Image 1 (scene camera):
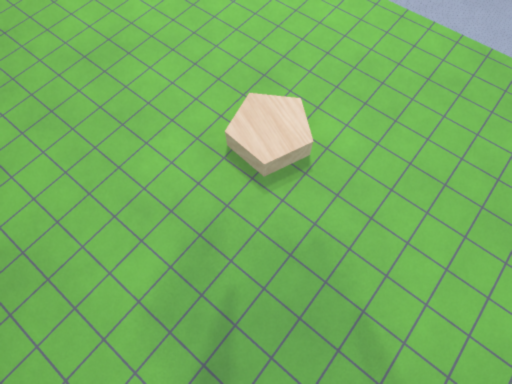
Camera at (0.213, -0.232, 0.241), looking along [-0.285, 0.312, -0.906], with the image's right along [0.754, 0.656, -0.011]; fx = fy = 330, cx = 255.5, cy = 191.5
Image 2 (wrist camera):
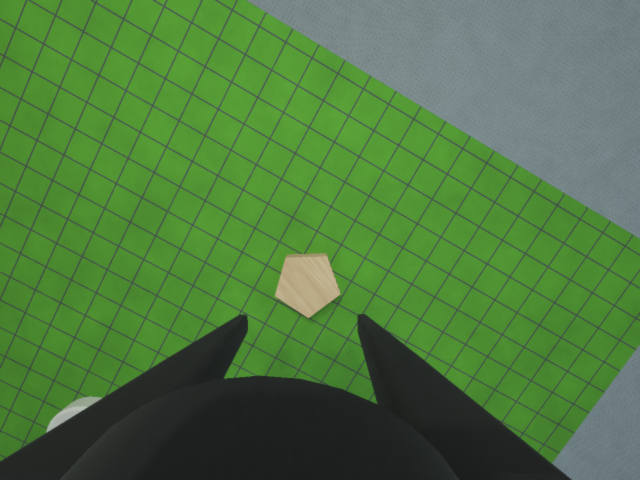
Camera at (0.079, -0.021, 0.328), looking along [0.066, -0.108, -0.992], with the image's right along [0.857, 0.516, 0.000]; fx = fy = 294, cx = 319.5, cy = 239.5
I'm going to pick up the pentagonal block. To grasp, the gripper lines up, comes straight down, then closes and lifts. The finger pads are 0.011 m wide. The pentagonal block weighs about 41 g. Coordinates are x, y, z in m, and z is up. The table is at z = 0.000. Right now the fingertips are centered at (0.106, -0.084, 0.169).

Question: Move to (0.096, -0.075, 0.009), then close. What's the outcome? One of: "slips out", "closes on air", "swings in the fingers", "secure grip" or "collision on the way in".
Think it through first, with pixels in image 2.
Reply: Open fingertips: (279, 253) and (336, 253)
Their height above the table: 0.009 m
Way in: clear.
The fingers overlap it by 0.011 m from their tips.
Width at the pads: 0.045 m
Once gripped, the pads press on it about 20° from head-on.
Weight: about 41 g
Center of mass: (307, 282), 0.030 m horizontally from the middle of where it's gripped
The pads can hold that.
Answer: secure grip

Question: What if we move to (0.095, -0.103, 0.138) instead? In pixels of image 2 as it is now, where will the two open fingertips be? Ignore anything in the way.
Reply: (230, 319) and (322, 319)

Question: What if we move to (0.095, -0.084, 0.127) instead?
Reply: (249, 291) and (337, 291)

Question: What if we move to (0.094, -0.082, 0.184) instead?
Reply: (222, 320) and (342, 319)

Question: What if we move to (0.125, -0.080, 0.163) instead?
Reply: (282, 330) and (387, 330)

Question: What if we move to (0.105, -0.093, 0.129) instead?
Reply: (254, 309) and (342, 309)

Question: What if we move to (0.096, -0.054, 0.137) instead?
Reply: (269, 258) and (363, 258)

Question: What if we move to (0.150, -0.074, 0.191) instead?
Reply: (324, 368) and (448, 368)
